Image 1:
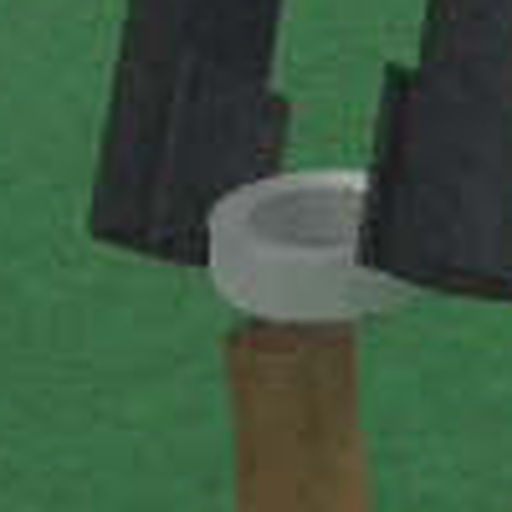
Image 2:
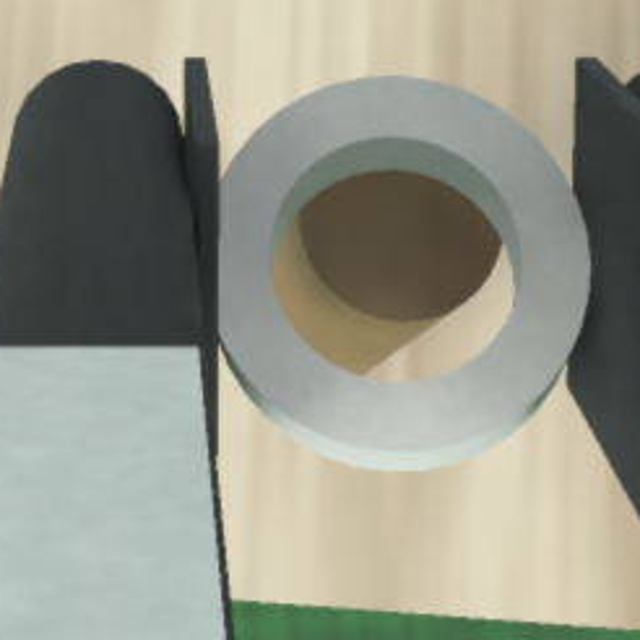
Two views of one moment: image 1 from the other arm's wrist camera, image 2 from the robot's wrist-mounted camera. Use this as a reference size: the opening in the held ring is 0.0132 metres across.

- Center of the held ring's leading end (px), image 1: (321, 271)
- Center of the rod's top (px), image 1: (288, 331)
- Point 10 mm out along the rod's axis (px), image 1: (281, 226)
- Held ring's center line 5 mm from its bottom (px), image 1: (318, 222)
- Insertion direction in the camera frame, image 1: [0.07, 0.98, 0.20]
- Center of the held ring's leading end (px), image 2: (392, 284)
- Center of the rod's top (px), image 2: (401, 217)
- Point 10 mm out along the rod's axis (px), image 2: (424, 189)
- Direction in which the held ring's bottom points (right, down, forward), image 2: [0.09, 0.44, 0.89]
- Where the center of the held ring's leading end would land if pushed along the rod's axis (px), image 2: (382, 294)
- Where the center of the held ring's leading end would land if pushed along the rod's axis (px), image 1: (324, 319)
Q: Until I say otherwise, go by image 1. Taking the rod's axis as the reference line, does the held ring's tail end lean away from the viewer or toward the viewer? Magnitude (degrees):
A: Toward, 10°
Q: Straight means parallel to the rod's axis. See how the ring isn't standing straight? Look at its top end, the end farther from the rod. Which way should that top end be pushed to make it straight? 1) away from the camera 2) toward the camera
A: 1
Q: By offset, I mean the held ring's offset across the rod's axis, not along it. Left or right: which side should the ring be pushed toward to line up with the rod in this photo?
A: left
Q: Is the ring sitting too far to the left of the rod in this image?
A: No
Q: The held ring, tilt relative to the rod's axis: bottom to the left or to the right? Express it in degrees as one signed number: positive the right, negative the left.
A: 0
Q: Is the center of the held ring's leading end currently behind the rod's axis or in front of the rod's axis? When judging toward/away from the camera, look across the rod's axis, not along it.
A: Behind
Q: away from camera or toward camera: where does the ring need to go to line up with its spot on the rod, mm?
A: toward camera, 3.0 mm
